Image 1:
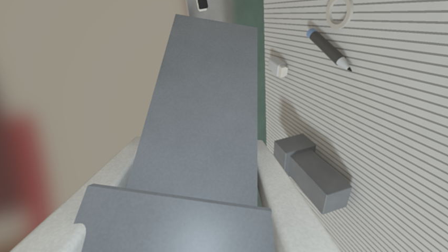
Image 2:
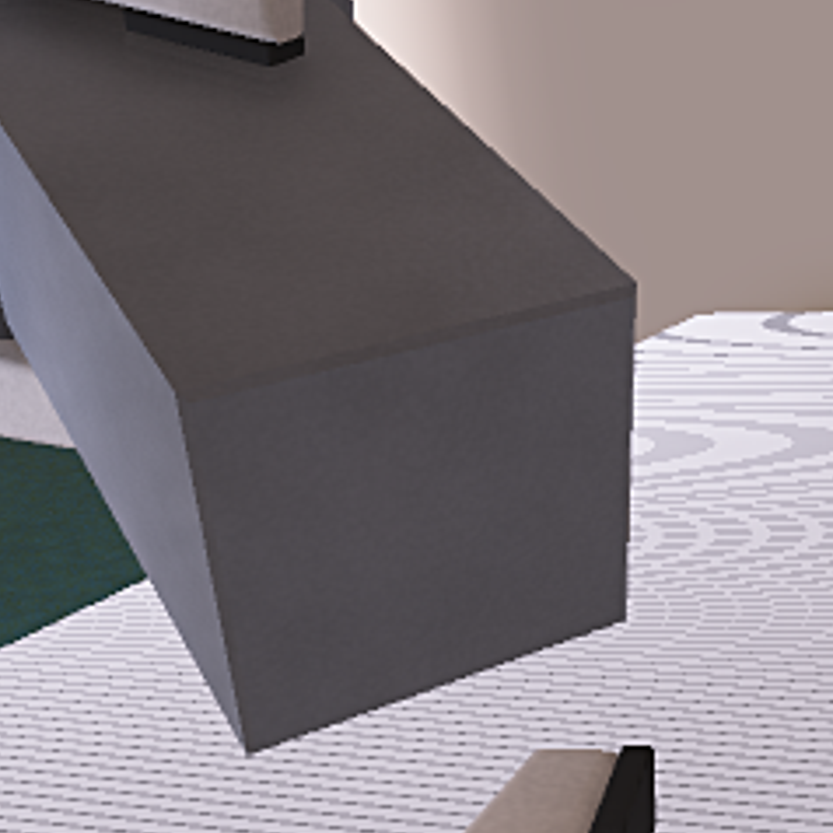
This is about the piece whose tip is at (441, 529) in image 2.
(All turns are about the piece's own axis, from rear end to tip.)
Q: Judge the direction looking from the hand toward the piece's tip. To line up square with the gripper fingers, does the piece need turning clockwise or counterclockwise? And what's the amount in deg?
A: 7° counterclockwise
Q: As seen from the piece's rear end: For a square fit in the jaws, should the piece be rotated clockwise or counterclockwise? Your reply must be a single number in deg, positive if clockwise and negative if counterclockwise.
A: -7
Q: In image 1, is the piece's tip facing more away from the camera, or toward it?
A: Away
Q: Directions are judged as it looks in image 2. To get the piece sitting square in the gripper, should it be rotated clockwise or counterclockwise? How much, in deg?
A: 7° clockwise
